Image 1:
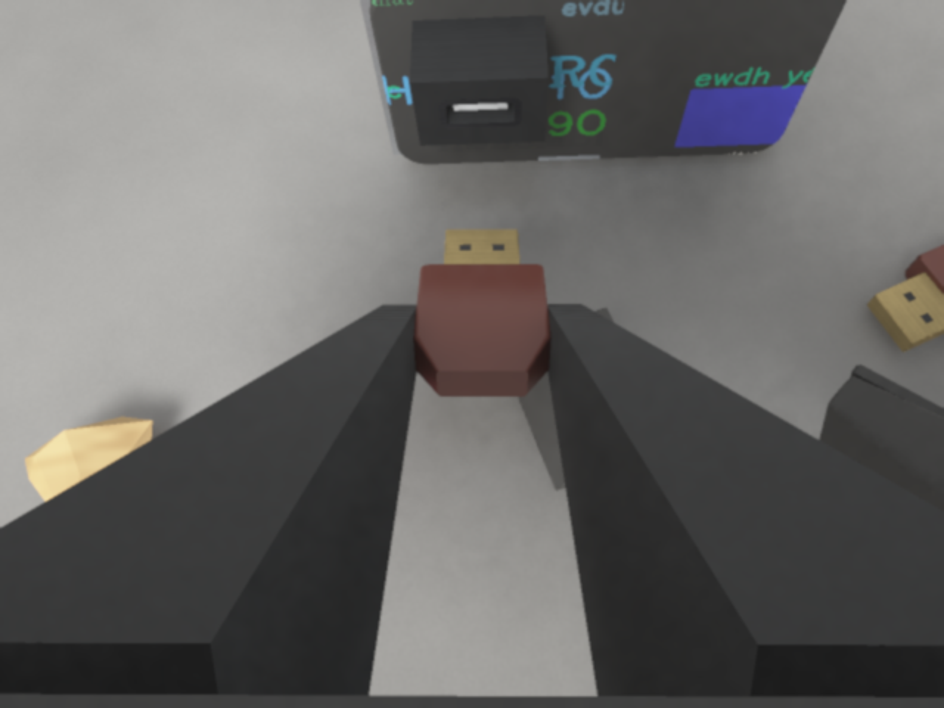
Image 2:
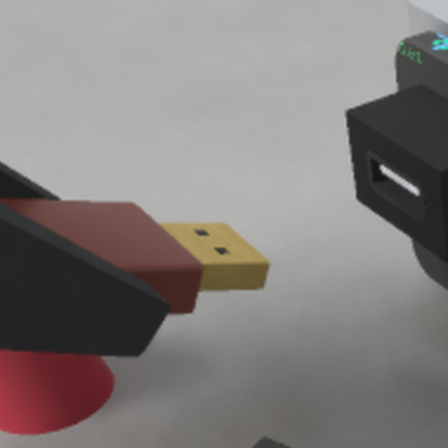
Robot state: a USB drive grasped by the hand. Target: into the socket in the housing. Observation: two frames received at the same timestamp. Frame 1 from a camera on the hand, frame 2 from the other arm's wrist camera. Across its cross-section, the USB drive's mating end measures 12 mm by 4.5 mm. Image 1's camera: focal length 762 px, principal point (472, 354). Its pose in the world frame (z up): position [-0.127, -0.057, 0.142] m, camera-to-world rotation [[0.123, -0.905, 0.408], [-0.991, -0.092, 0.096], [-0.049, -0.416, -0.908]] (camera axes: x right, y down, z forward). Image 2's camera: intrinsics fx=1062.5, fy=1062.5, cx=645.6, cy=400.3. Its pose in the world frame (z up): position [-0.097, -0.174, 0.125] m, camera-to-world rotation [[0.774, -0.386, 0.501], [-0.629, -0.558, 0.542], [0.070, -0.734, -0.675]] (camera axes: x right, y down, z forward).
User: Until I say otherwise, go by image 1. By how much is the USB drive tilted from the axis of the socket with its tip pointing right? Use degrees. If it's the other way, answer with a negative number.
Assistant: 0

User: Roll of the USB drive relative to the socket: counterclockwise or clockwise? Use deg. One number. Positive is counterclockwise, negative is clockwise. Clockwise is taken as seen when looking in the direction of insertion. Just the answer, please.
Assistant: -2

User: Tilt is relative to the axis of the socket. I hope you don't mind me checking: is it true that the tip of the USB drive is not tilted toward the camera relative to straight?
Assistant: Yes

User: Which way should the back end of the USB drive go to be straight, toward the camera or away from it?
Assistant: Away from the camera, by 24°.

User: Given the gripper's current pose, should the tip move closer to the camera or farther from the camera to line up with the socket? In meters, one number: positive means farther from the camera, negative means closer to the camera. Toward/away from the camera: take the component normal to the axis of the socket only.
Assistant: -0.001

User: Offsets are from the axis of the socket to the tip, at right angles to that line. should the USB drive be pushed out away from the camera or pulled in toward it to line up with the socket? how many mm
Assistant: pulled in toward the camera, 1 mm
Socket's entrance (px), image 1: (480, 113)
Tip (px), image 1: (481, 239)
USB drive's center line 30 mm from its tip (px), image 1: (482, 358)
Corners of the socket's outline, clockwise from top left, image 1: (445, 105), (514, 102), (514, 121), (447, 124)
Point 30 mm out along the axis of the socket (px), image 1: (481, 255)
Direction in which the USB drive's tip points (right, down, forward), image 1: [0.01, -0.66, 0.75]
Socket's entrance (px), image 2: (395, 186)
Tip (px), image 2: (245, 255)
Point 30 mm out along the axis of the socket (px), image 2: (220, 259)
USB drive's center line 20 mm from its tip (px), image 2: (105, 257)
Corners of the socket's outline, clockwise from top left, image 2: (370, 157), (419, 189), (421, 217), (373, 184)
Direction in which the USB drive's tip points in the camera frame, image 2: [0.59, -0.12, 0.80]
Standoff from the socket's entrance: 0.026 m
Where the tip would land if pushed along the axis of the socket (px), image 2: (396, 192)
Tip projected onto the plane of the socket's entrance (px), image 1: (480, 117)
